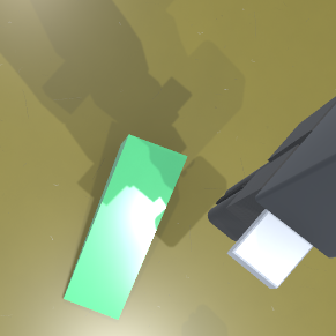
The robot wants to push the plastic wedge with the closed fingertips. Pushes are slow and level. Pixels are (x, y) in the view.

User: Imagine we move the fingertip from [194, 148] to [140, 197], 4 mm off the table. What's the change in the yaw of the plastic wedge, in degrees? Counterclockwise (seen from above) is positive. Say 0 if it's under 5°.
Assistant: 0
